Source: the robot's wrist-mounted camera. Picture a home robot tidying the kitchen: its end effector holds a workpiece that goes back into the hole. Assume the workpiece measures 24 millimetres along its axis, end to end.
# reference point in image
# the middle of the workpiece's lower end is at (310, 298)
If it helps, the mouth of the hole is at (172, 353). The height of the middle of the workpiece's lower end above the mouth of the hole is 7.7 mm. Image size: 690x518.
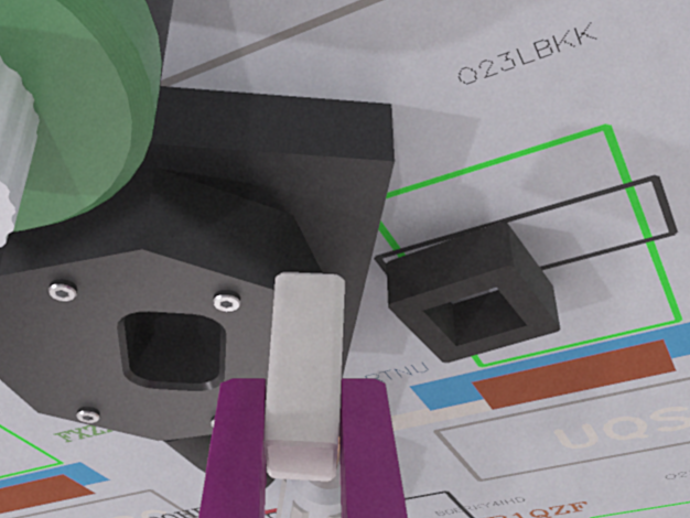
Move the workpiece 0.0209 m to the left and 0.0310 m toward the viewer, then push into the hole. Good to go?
Not yet. That move goes the wrong way. Swing the workpiece's rear end 9 degrees toward the viewer, pivoting on its leading end. Twist it 5 degrees clockwise, as seen from its rear end. Move the workpiece 0.0209 m to the left and 0.0310 m away from the viewer. Then slide it straight in.
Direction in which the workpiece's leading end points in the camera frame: [0.06, -0.88, 0.46]
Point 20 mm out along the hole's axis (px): (160, 460)
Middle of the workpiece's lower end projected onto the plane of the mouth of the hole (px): (311, 256)
